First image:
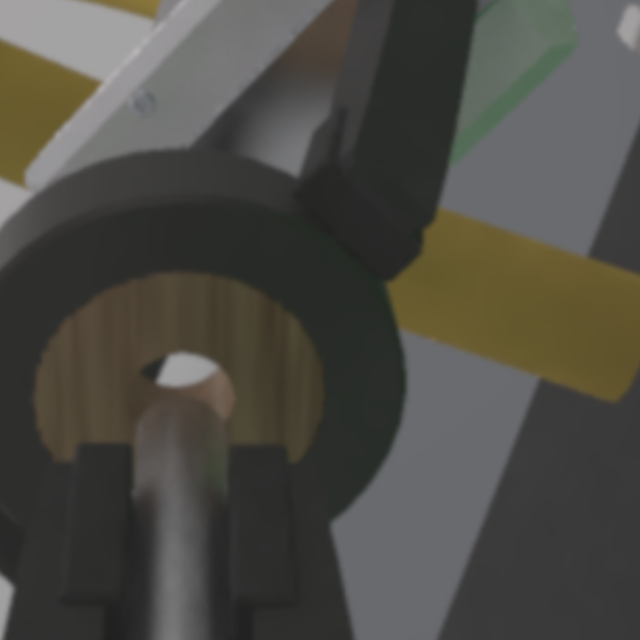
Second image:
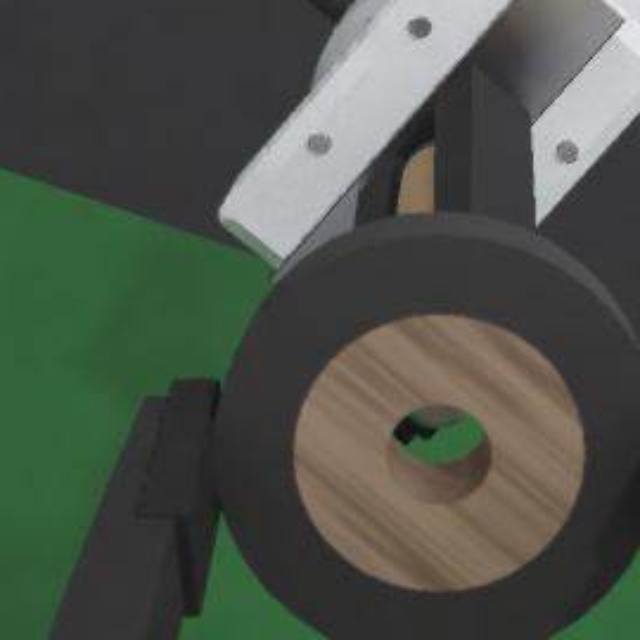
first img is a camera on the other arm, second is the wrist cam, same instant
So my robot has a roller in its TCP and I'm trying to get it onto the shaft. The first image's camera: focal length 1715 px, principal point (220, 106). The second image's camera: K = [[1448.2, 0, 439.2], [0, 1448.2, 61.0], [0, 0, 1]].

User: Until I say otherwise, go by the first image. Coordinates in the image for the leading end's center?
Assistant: (180, 399)
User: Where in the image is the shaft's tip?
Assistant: (181, 426)
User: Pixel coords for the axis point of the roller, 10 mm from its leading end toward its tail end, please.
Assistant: (177, 351)
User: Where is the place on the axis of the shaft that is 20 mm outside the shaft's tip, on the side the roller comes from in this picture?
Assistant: (182, 330)
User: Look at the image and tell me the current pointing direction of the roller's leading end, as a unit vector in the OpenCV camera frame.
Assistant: [0.05, 0.43, -0.90]
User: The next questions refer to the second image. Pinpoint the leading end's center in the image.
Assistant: (438, 416)
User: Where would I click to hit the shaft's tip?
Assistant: (436, 397)
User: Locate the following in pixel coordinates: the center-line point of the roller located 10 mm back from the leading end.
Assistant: (439, 449)
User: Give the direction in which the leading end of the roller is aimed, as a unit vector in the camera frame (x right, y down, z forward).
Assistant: [-0.01, -0.14, 0.99]
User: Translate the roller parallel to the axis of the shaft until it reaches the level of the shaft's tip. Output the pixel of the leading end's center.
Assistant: (439, 397)
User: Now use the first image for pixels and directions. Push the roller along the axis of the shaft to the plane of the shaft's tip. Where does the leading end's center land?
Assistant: (179, 428)
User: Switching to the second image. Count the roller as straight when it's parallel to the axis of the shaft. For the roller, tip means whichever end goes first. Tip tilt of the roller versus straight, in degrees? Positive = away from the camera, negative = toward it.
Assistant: +2°
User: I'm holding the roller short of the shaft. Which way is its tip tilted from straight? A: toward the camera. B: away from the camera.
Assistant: B
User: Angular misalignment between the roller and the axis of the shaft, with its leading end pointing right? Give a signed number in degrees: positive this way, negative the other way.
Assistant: -1
